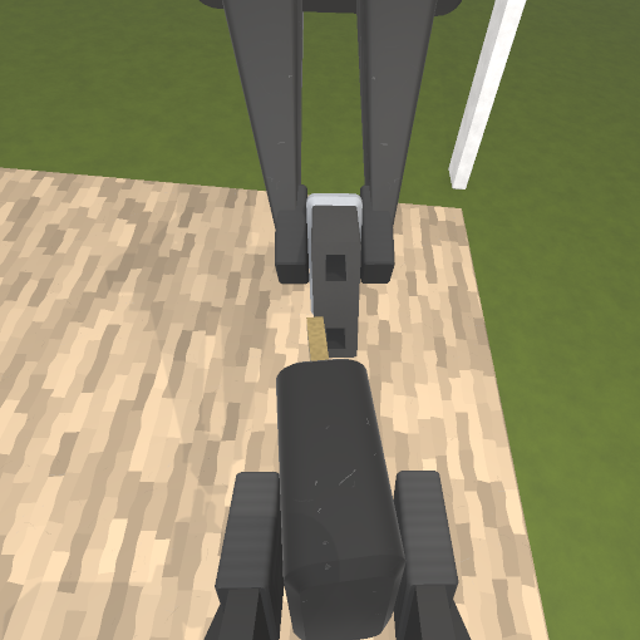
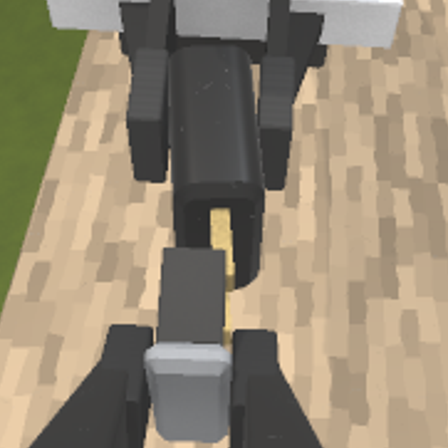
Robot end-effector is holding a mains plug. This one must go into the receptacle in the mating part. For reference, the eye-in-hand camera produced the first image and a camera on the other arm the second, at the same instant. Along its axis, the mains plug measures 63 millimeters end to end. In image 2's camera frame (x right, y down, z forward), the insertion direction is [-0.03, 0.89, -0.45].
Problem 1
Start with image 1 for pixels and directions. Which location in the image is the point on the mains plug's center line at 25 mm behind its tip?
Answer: (325, 435)

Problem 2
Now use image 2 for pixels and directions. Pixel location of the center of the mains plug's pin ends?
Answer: (223, 313)

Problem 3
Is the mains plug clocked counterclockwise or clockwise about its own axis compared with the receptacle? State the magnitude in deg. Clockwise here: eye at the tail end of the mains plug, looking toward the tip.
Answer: 0 degrees

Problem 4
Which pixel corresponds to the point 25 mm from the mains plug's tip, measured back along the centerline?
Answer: (217, 220)

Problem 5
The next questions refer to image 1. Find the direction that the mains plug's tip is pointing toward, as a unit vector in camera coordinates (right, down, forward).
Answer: [-0.15, -0.71, 0.69]

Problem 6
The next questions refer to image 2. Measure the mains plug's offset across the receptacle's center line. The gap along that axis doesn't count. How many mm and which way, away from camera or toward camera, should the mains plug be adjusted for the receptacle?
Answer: 13.7 mm toward the camera.

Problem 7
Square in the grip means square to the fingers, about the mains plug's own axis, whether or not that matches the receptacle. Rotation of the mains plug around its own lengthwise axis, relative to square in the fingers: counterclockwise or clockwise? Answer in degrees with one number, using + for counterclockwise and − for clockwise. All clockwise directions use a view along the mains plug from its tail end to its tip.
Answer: 0

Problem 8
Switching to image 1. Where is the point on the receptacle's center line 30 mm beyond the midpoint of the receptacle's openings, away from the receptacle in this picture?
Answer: (339, 393)

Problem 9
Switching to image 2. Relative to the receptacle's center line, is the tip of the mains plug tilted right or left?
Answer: right

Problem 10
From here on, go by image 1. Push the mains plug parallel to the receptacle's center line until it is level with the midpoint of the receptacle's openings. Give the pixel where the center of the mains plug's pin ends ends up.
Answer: (316, 346)

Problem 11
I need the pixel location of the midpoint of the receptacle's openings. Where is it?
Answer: (336, 305)

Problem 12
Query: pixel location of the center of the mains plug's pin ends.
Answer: (315, 355)

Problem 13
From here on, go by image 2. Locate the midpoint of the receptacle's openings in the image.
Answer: (196, 296)

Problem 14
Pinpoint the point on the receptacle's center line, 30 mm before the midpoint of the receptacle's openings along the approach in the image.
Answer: (203, 171)

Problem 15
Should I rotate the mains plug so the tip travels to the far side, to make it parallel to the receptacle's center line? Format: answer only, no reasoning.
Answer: yes

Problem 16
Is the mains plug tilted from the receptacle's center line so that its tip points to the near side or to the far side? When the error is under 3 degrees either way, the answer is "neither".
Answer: near side

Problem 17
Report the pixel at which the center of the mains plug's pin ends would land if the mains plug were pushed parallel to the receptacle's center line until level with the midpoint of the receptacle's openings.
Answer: (222, 328)

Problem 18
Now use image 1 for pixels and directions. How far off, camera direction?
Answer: 13.9 mm too far from the camera.
